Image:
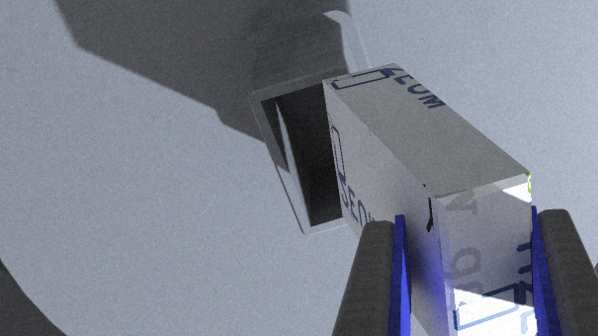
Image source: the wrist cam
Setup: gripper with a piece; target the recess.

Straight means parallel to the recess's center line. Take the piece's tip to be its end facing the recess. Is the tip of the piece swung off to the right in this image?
No.

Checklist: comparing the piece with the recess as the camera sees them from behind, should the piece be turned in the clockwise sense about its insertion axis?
No

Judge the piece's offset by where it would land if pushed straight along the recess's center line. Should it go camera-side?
No.

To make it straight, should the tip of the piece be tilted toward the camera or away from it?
The tip should be tilted 3° toward the camera.

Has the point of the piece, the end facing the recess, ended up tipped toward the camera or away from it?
Away from it

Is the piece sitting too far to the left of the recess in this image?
No

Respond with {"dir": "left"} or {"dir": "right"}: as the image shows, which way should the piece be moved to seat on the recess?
{"dir": "left"}
